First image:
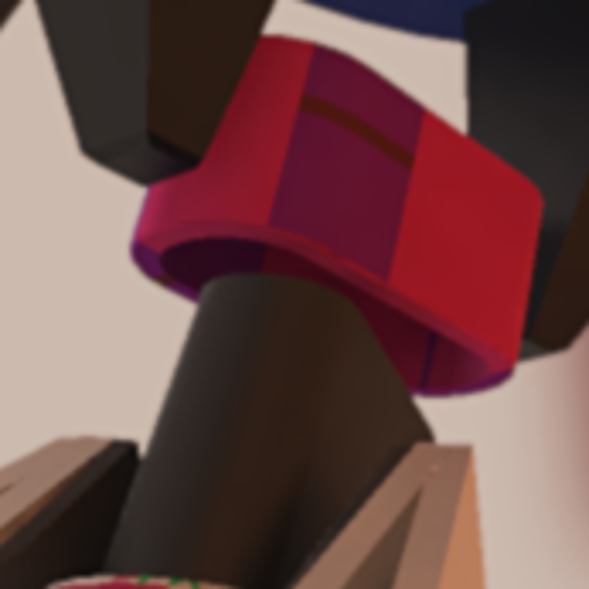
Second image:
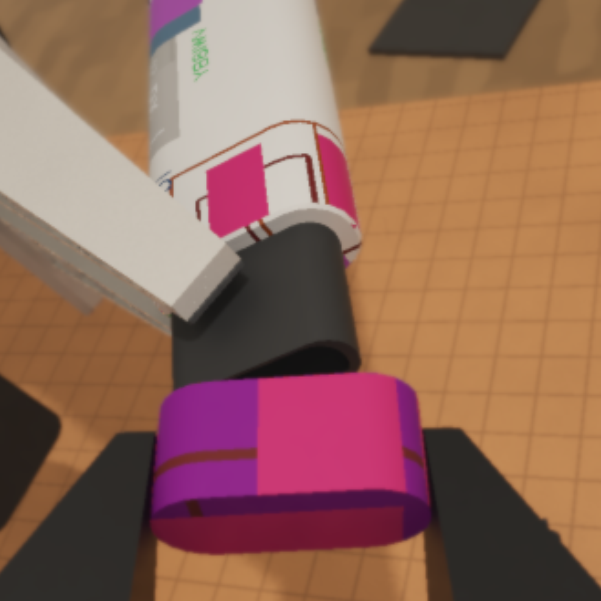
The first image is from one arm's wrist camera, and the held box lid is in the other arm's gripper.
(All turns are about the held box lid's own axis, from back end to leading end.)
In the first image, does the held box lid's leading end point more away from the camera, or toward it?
Toward

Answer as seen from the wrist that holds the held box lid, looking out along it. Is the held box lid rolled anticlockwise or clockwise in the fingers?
Anticlockwise

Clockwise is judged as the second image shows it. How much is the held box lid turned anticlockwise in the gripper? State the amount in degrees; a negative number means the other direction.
4.7

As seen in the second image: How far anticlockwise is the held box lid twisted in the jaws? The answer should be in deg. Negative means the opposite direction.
4.7
